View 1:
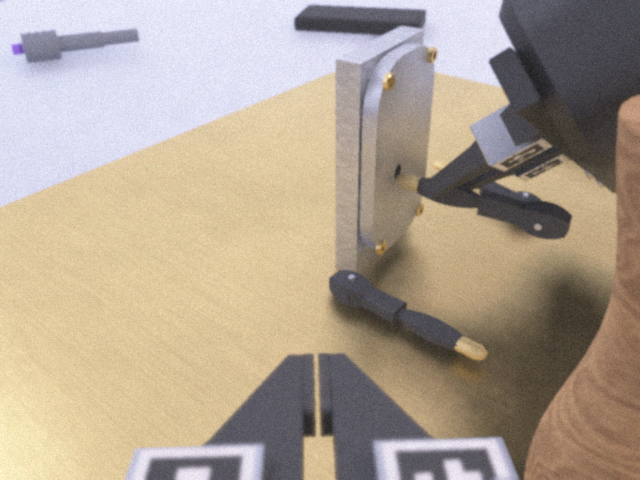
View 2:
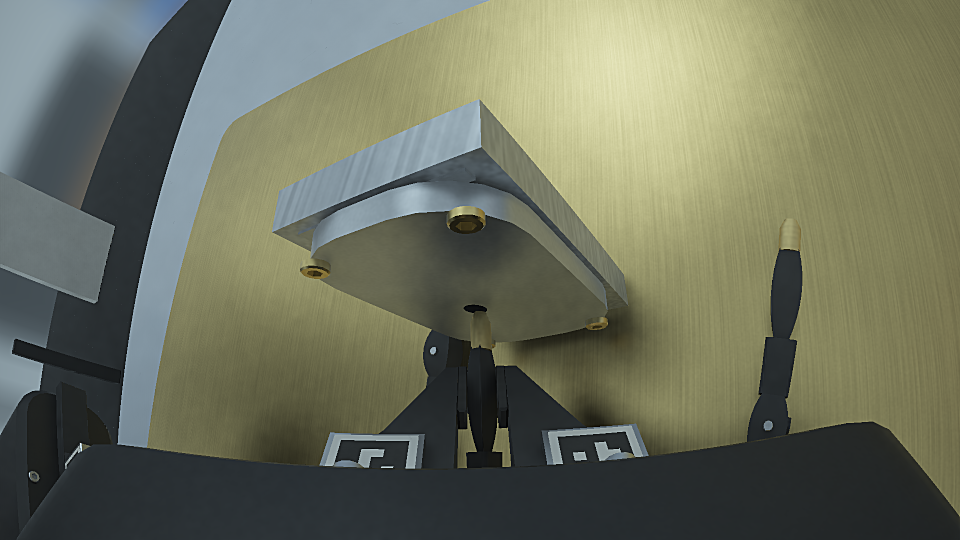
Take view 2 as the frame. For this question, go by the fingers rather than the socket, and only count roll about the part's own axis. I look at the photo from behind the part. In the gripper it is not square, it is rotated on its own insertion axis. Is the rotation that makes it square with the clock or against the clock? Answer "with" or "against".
with

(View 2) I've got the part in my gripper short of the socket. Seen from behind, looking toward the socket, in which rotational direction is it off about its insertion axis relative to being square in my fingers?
Counter-clockwise

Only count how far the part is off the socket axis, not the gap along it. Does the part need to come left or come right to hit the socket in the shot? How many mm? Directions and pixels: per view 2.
Left, 1 mm

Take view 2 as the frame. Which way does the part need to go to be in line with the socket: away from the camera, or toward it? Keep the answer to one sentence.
It needs to go toward the camera.

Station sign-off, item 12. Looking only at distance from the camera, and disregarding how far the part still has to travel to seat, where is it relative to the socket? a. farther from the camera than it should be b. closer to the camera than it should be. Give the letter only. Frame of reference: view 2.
a
